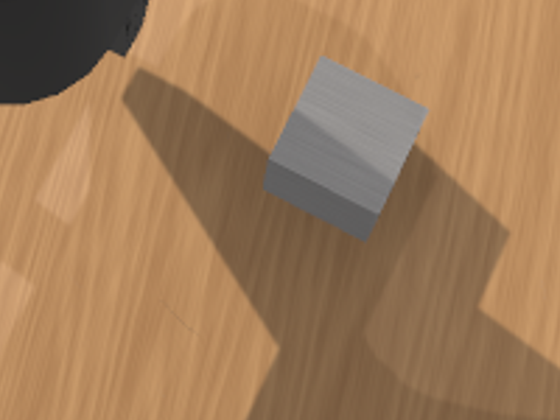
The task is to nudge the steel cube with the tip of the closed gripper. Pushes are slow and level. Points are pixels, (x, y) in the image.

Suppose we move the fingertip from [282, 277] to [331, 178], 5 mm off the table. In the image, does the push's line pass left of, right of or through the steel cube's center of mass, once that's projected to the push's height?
Through it

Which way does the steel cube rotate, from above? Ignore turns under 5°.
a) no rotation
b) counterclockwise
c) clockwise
a
